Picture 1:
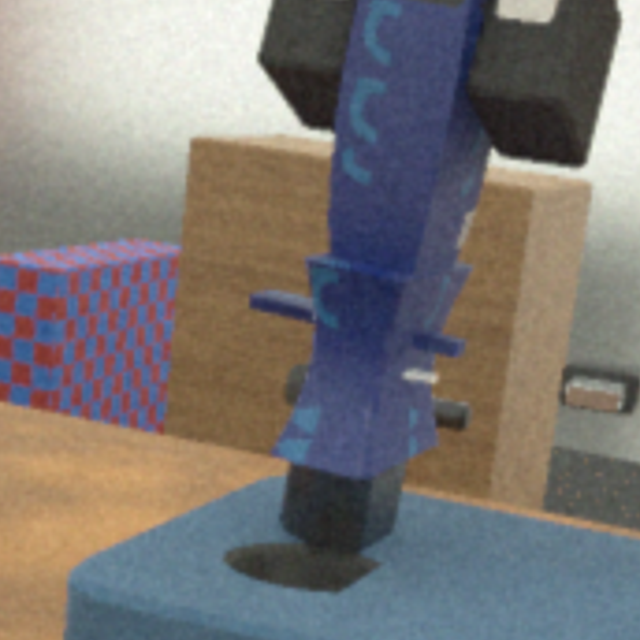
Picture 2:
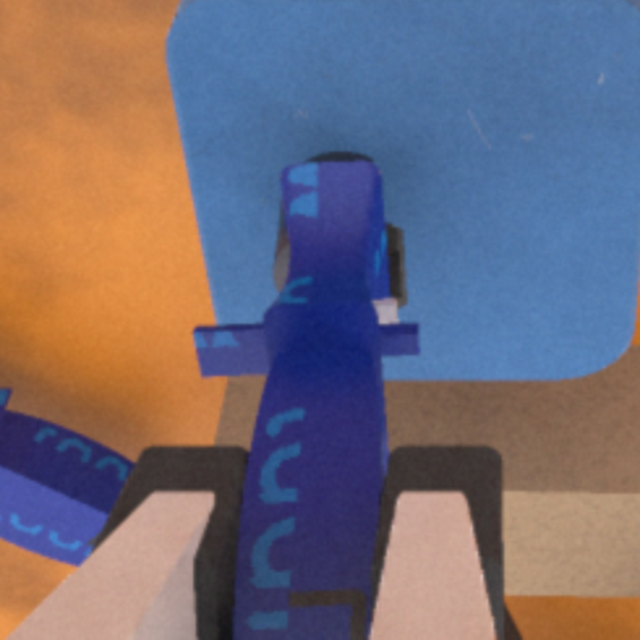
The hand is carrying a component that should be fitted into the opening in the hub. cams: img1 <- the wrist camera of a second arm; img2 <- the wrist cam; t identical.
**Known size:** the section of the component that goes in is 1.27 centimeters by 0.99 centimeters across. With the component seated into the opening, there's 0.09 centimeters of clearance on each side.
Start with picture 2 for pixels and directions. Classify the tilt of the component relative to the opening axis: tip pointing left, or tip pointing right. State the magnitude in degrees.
Left, 3 degrees

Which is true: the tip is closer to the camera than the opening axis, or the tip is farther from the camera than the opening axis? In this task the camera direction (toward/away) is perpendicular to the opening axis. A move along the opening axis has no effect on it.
Closer

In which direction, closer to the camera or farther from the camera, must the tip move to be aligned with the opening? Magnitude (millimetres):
Farther, 11.4 mm

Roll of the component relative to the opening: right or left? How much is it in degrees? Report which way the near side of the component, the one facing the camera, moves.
0 degrees
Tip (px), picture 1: (342, 535)
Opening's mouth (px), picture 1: (309, 566)
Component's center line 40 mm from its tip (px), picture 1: (420, 114)
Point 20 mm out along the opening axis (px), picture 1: (335, 350)
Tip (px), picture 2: (342, 194)
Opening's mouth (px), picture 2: (359, 267)
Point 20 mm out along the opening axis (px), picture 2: (341, 417)
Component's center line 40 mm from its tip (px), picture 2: (321, 534)
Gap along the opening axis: 0.4 mm
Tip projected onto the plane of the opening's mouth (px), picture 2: (342, 191)
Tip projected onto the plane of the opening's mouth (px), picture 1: (341, 539)
